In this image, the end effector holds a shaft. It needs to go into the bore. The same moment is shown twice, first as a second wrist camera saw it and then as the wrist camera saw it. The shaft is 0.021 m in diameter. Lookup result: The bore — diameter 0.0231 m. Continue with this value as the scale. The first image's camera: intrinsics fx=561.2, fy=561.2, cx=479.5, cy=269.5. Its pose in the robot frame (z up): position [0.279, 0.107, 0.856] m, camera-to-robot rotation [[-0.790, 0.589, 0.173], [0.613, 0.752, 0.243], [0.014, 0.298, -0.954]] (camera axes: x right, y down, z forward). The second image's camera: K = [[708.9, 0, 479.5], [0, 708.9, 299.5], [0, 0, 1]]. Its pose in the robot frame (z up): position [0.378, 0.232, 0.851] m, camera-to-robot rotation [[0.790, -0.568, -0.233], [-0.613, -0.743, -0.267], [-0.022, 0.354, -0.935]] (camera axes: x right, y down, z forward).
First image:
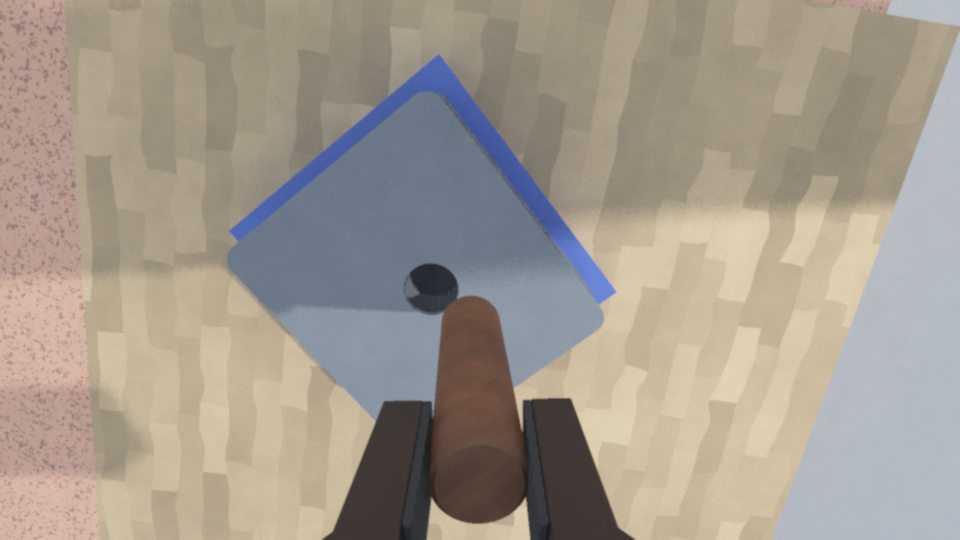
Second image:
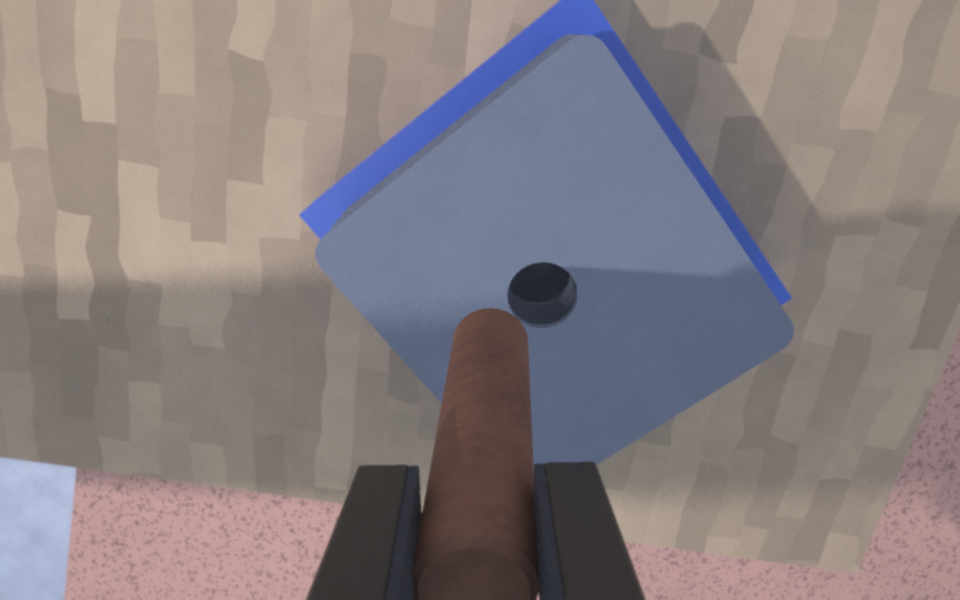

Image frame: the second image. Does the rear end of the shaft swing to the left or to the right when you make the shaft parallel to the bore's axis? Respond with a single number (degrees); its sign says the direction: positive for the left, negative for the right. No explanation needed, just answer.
-1.4
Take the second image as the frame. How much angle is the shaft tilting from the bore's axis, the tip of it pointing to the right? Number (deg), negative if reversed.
1.4
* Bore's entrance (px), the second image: [542, 295]
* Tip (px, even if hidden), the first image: [470, 322]
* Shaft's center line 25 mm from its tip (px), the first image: [472, 350]
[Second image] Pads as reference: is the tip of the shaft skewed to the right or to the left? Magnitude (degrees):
2.3° right
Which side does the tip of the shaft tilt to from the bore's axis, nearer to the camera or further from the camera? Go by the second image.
Nearer
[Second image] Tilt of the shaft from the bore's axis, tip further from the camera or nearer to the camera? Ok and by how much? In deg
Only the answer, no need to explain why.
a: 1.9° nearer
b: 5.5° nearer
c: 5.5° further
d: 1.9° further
a
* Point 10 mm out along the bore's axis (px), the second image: [544, 306]
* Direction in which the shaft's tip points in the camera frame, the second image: [0.04, -0.39, 0.92]
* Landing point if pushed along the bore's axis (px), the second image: [491, 295]
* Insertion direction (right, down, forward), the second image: [0.02, -0.35, 0.94]
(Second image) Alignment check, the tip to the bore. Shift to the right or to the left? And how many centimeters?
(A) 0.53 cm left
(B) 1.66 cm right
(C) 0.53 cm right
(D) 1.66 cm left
B
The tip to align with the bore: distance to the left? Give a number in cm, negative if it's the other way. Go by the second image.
-1.66
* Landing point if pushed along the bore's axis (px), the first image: [470, 289]
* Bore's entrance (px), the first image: [431, 289]
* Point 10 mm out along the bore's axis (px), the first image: [429, 297]
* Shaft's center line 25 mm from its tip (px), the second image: [487, 384]
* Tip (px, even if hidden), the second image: [490, 340]
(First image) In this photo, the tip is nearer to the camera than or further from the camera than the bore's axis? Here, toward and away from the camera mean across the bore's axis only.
Nearer
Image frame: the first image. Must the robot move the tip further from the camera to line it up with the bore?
Yes
